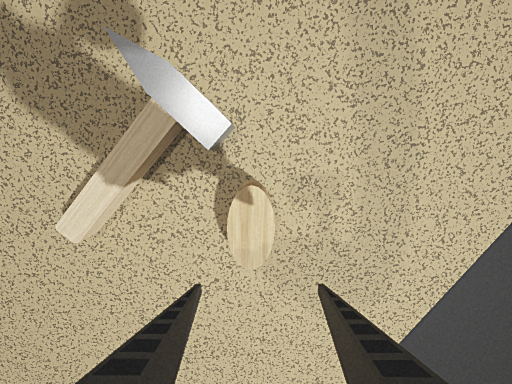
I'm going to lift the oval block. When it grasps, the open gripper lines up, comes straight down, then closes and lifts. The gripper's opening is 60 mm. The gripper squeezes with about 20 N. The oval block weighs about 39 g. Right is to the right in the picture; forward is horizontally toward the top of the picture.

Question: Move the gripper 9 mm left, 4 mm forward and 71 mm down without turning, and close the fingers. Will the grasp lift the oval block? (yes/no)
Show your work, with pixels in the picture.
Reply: Open fingertips: [214, 225] and [282, 224]
Their height above the table: 18 mm
Way in: clear.
The fingers overlap it by 9 mm from their tips.
Width at the pads: 40 mm
Once gripped, the pads press on it head-on.
Weight: about 39 g
Center of mass: [251, 223], 1 mm horizontally from the middle of where it's gripped
The pads can hold that.
Answer: yes
